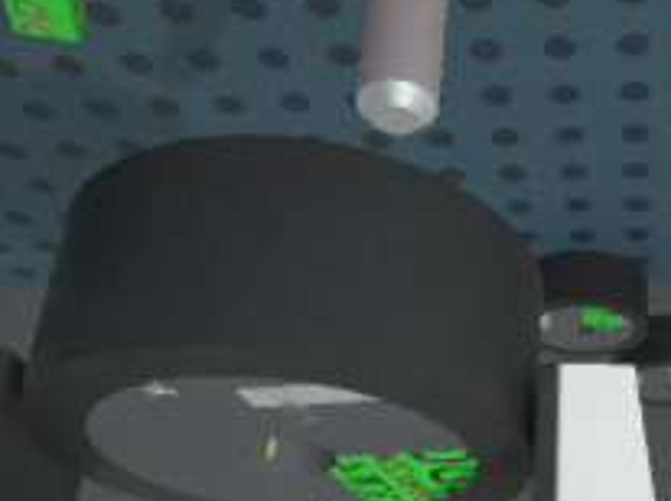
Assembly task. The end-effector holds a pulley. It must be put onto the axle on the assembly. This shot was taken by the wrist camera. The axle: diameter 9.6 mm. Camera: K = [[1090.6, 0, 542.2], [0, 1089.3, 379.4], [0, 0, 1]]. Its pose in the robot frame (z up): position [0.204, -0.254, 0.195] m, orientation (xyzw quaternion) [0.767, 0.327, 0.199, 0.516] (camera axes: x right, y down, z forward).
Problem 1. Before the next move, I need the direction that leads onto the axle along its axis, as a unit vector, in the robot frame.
[0.00, 0.00, -1.00]
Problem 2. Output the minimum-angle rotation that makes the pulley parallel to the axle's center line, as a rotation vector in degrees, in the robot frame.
[1, 2, 0]
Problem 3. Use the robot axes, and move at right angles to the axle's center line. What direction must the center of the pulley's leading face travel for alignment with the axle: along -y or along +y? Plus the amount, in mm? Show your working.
Move right ≈ 7.1 mm, along [0.84, 0.54, 0.00]
Move to the far side ≈ 3.5 mm, along [0.54, -0.84, 0.00]
y: 7.1 × 0.54 + 3.5 × -0.84 = 0.9 mm
Answer: +y, 0.9 mm
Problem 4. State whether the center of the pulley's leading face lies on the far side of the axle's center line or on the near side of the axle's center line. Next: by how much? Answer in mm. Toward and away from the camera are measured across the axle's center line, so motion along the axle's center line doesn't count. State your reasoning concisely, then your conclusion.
Leading end at (312, 273), axle at (395, 120)
Gap along the axis ≈ 23.4 mm
Pushed straight on, it lands at (336, 92)
Its miss has a component of 18.4 px to the near side
Scale that way ≈ 5.22 px/mm
Offset = 18.4 / 5.22 = 3.5 mm
Answer: near side, 3.5 mm
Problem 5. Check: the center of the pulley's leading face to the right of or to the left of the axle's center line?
left
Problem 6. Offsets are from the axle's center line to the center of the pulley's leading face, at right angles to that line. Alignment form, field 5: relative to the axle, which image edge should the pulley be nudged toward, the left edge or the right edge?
Right edge
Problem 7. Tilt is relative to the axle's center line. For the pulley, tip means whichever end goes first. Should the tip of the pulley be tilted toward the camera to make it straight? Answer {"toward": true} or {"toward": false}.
{"toward": true}
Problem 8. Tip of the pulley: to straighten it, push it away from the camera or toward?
Toward
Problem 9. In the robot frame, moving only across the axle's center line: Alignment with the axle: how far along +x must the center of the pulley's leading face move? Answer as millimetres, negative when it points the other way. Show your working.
Move right ≈ 7.1 mm, along [0.84, 0.54, 0.00]
Move to the far side ≈ 3.5 mm, along [0.54, -0.84, 0.00]
x: 7.1 × 0.84 + 3.5 × 0.54 = 7.9 mm
Answer: 7.9
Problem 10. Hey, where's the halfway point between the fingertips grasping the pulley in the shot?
(296, 396)
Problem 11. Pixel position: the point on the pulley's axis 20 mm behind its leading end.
(287, 450)
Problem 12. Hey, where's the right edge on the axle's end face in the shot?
(419, 123)
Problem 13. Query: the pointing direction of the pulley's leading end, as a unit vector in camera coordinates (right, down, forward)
[0.03, -0.91, 0.42]
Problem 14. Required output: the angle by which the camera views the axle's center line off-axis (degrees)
54 degrees
